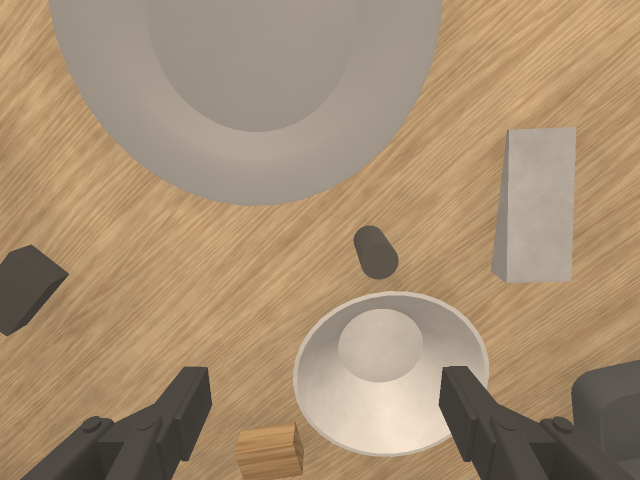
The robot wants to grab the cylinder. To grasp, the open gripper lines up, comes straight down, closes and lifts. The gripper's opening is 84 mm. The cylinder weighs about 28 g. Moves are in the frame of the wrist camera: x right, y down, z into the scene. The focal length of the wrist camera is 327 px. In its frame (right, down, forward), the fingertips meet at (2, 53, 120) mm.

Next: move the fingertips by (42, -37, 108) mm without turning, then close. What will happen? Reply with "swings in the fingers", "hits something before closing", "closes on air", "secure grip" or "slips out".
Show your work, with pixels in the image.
Open fingertips: (323, 263) and (444, 262)
Their height above the table: 58 mm
Way in: clear.
Between the pads: nothing. They close 2 mm short of it.
Answer: closes on air
